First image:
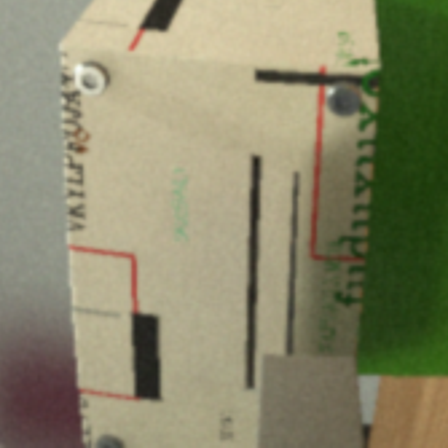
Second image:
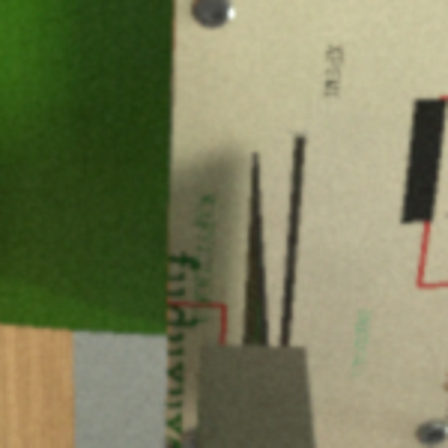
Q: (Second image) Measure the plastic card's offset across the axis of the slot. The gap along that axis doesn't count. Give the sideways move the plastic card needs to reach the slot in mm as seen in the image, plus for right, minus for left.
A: +6.9 mm

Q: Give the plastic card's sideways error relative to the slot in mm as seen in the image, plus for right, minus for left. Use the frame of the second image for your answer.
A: -6.9 mm

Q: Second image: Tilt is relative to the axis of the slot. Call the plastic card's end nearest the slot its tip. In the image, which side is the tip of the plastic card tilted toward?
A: Right
